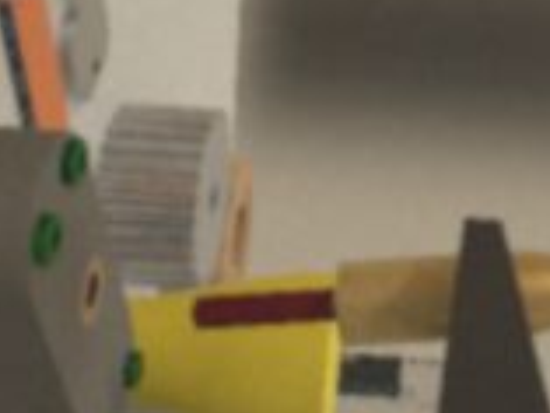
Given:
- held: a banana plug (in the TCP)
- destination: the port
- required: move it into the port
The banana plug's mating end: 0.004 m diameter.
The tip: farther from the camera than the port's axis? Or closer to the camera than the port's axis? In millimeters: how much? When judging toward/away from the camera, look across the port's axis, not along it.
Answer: farther, 0.8 mm

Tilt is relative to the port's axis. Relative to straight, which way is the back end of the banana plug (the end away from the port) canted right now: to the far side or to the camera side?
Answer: Camera side

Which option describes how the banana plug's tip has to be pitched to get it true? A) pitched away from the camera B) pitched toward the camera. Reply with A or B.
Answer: B

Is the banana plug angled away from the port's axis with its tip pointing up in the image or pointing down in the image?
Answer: down

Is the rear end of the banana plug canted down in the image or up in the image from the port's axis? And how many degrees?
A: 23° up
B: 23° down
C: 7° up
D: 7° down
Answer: C
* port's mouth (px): (92, 290)
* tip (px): (194, 313)
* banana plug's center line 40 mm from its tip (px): (523, 292)
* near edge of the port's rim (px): (86, 290)
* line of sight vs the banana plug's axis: 74°
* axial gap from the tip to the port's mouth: 12.4 mm
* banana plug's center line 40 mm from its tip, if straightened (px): (522, 333)
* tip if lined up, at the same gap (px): (195, 297)
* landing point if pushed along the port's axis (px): (91, 306)
